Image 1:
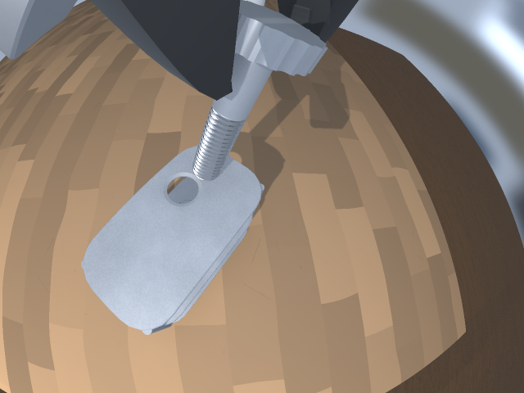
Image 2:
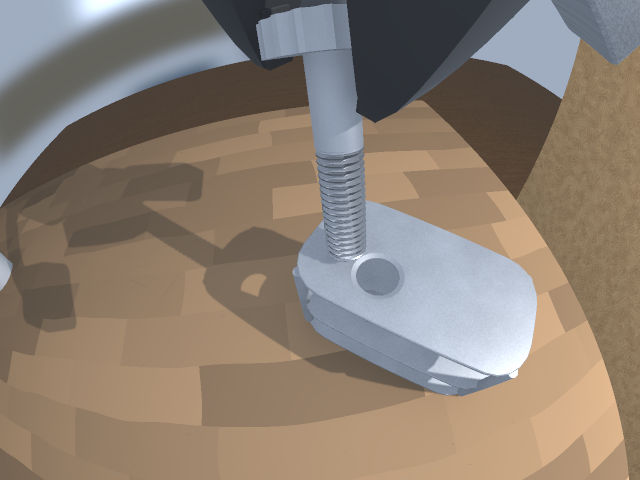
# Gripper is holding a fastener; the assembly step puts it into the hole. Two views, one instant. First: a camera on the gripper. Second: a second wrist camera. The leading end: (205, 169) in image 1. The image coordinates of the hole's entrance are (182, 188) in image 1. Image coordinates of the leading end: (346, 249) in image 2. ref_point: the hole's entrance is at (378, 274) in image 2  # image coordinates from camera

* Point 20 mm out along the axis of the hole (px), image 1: (178, 166)
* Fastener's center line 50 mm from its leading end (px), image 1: (236, 95)
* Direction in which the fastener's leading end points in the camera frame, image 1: [-0.42, 0.49, 0.76]
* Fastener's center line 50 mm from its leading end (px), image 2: (337, 125)
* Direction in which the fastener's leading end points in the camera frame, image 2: [0.11, 0.78, 0.62]
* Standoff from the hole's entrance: 2.8 mm
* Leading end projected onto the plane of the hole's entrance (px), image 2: (346, 253)
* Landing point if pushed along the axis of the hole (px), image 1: (205, 172)
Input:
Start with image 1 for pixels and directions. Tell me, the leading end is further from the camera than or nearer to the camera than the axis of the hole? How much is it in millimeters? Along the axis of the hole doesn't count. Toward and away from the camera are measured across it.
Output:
Further, 8.6 mm
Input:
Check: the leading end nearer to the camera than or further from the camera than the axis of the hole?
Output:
Further
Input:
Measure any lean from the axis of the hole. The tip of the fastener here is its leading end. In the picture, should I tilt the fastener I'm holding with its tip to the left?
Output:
No
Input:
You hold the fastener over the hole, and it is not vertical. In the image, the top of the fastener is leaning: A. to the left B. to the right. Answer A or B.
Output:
B
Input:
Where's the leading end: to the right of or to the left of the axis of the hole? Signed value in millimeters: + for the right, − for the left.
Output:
13.6
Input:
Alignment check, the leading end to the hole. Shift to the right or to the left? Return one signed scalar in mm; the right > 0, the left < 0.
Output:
-13.6
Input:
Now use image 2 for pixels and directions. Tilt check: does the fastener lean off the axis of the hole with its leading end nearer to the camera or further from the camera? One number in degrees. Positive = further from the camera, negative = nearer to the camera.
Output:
-12
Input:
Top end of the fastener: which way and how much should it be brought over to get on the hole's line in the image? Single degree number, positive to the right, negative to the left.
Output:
6°
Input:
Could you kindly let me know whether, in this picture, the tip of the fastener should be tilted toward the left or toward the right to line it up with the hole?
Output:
The tip should be tilted toward the left.
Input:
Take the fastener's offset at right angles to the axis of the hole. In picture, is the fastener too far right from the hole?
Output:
No
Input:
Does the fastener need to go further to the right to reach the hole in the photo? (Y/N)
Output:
Y
